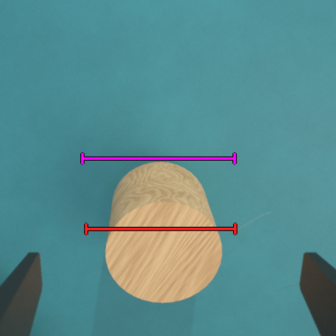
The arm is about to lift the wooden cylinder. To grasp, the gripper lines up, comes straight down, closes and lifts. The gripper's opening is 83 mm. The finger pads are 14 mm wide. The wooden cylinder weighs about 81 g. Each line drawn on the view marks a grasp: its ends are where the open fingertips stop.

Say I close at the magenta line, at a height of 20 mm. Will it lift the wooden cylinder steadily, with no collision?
No
